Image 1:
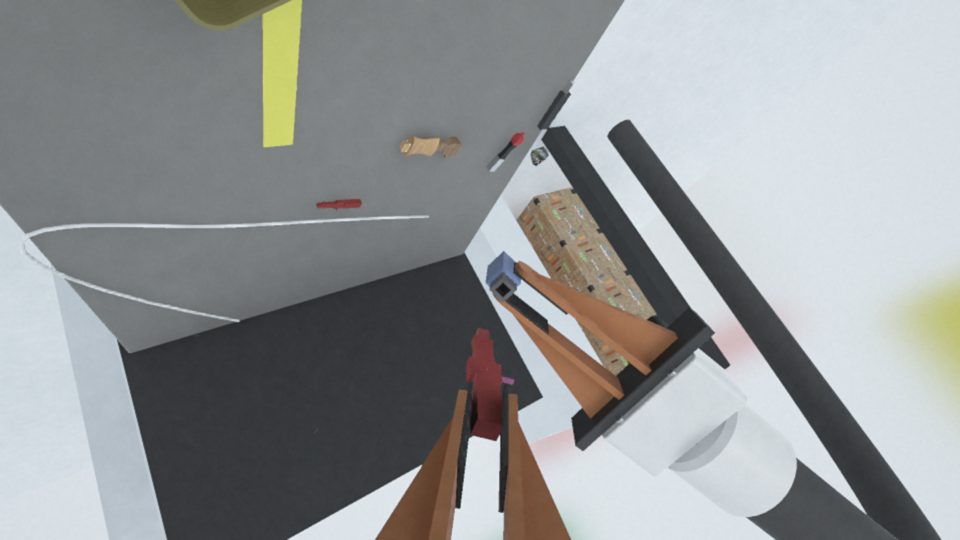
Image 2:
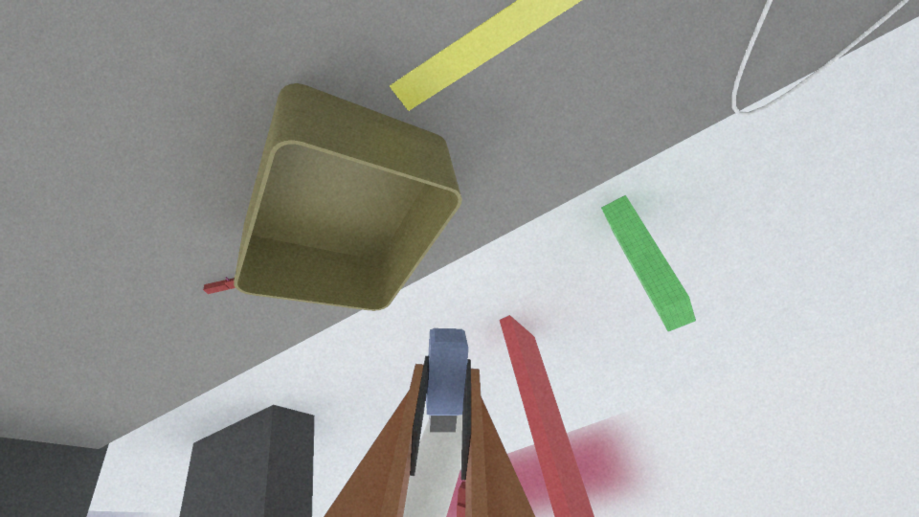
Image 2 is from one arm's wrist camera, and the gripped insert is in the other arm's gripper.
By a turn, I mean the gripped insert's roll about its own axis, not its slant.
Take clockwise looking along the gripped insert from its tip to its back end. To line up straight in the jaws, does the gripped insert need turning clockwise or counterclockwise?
clockwise
